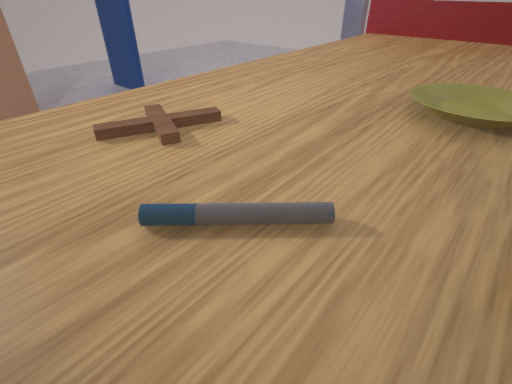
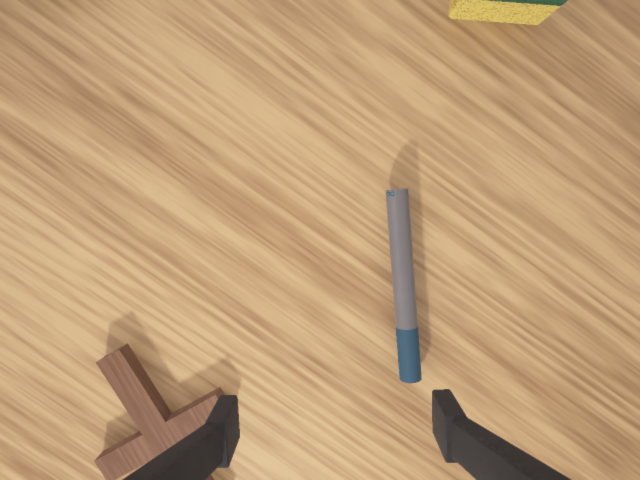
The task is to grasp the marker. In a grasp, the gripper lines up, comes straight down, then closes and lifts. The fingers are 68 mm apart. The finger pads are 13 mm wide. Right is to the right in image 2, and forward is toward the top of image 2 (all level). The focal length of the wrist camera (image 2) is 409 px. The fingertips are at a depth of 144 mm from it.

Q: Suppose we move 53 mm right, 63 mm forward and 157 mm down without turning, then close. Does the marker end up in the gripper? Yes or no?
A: Yes

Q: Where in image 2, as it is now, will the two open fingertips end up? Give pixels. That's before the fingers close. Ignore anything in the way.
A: (359, 216) and (454, 212)

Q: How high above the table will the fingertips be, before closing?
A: 7 mm
